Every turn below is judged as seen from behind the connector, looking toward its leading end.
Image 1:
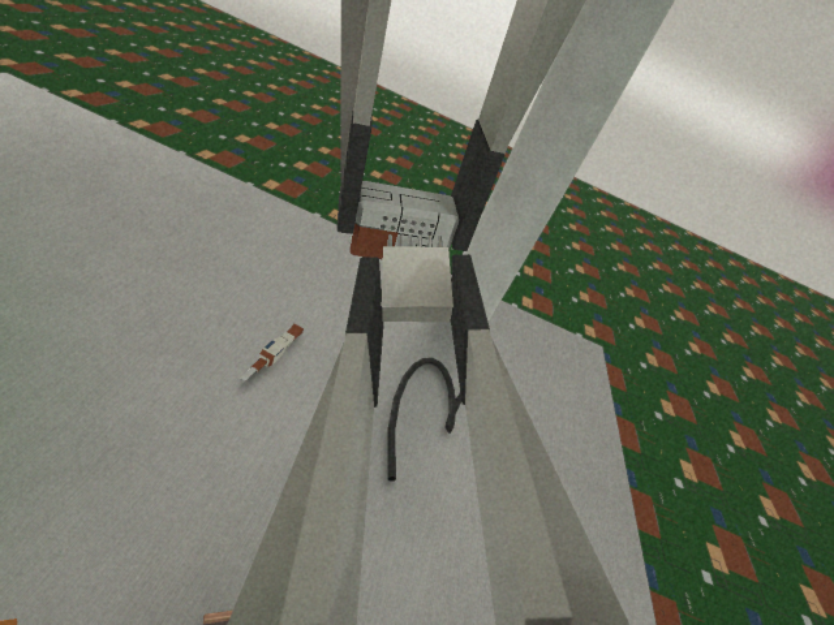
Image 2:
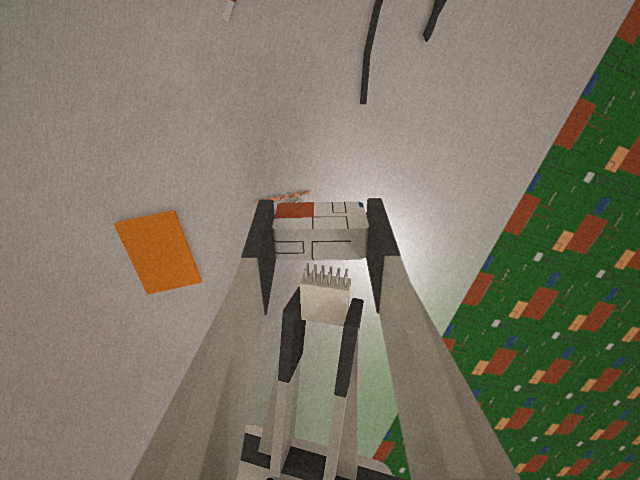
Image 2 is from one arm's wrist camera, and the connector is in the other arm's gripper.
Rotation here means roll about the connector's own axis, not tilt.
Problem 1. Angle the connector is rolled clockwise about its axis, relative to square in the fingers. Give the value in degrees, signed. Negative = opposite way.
4
